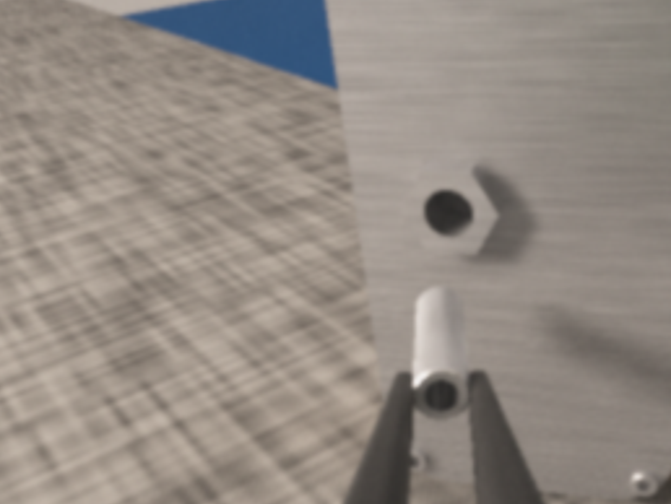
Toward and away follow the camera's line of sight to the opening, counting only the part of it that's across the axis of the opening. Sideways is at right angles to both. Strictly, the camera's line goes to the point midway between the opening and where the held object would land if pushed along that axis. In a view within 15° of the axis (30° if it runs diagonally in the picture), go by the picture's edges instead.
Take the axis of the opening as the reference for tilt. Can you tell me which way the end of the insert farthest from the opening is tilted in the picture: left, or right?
Right
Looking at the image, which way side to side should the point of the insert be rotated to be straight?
Right
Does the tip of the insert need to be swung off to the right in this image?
Yes.
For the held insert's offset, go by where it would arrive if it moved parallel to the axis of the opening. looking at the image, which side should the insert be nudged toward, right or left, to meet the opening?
left
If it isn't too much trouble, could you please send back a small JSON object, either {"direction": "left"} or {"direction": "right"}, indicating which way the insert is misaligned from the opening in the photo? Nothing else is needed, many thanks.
{"direction": "right"}
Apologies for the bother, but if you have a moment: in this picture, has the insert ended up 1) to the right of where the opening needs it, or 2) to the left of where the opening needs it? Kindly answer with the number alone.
1
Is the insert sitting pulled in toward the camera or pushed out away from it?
Pushed out away from the camera, 12.0 mm.
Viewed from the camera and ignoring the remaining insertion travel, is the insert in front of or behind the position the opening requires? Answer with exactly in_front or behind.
behind
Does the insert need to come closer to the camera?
Yes.
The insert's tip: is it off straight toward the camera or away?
Away, by 15.5°.
